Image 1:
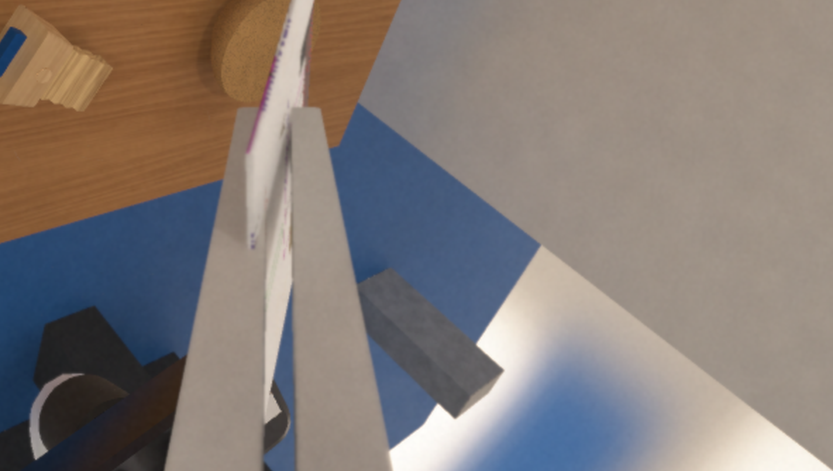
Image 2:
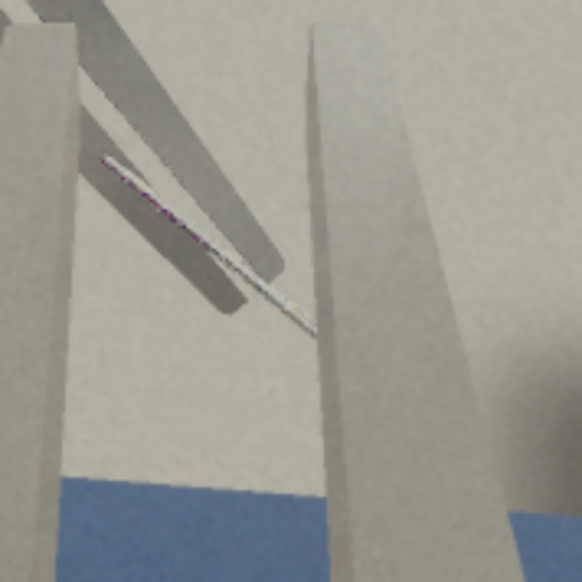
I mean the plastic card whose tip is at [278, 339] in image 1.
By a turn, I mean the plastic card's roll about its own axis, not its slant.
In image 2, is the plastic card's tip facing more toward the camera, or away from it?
toward
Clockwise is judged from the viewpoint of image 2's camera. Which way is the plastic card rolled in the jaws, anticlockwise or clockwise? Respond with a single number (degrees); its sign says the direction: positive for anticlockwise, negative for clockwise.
+10
